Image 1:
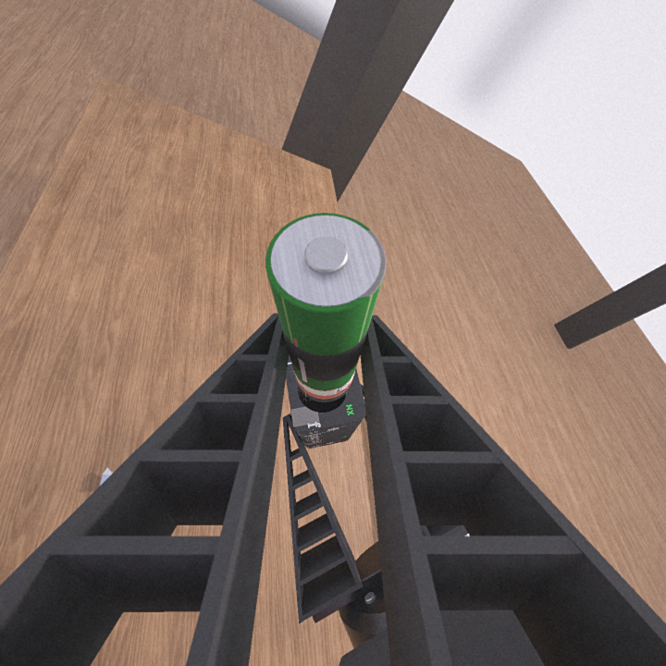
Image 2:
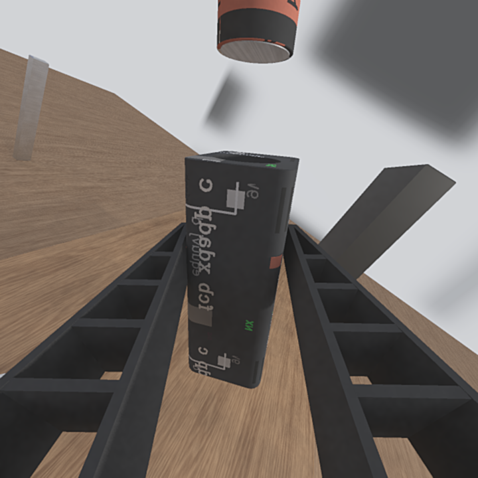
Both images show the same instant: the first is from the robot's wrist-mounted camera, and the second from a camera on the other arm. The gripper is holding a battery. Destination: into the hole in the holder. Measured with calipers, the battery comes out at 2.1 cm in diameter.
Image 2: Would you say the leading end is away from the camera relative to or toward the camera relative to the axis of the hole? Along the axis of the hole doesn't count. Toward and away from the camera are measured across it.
toward
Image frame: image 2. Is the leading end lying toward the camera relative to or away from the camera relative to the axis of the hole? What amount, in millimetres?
2.5 mm toward
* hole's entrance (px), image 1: (322, 386)
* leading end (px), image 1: (324, 374)
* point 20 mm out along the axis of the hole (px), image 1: (322, 373)
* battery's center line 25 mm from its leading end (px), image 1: (324, 350)
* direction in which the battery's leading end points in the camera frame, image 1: [-0.03, 0.40, 0.91]
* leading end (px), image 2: (254, 54)
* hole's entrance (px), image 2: (246, 158)
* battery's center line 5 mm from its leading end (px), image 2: (256, 30)
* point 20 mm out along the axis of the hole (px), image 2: (252, 88)
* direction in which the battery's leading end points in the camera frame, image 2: [-0.07, 0.91, 0.41]
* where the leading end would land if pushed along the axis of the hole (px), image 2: (245, 159)
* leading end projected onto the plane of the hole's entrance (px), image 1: (324, 391)
